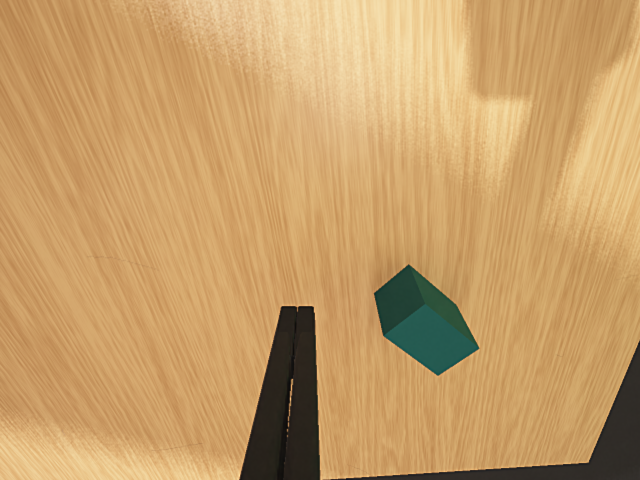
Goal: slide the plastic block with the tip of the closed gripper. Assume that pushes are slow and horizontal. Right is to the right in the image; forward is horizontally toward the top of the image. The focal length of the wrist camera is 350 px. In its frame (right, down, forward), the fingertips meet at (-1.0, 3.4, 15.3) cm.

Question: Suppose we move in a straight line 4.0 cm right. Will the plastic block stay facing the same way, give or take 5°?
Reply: No.
